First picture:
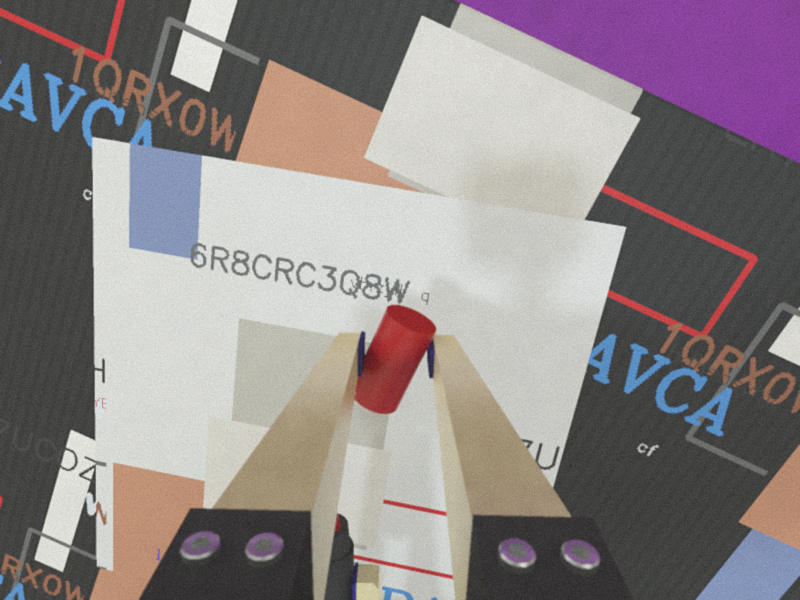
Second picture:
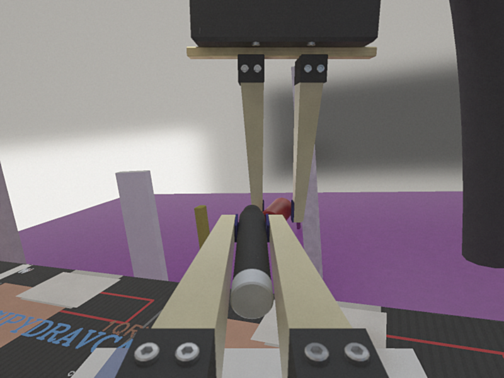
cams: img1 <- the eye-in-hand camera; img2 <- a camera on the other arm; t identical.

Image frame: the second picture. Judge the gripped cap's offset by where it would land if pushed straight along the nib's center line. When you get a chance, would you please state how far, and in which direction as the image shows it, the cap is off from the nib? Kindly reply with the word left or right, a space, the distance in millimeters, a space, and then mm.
right 11 mm
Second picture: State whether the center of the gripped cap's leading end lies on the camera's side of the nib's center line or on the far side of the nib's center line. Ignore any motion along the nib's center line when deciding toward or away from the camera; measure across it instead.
Far side
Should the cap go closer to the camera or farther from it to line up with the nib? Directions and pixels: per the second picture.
Closer
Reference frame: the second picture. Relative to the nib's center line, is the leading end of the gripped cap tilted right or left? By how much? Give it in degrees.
22° left
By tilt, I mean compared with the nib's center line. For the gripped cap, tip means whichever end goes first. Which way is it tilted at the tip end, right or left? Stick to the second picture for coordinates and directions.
left
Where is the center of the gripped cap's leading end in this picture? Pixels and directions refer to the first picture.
[373, 397]
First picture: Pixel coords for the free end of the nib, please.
[330, 511]
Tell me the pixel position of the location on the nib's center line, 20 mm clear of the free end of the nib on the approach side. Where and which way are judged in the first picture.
[329, 458]
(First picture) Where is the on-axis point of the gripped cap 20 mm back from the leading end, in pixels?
[397, 348]
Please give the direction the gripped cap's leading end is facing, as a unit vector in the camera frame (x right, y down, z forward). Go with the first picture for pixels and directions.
[-0.40, 0.85, 0.34]
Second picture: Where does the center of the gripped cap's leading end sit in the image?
[269, 222]
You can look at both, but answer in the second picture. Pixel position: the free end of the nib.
[252, 210]
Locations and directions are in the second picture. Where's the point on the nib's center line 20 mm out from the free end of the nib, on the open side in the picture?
[252, 199]
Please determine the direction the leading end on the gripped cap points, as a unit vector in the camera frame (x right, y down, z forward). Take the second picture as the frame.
[-0.37, 0.28, -0.89]
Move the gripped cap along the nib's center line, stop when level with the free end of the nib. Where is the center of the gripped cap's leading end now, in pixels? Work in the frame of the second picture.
[272, 241]
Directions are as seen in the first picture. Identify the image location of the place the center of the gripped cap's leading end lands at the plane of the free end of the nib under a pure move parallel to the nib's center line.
[373, 469]
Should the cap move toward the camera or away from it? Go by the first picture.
toward
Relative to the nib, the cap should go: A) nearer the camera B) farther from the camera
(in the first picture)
A
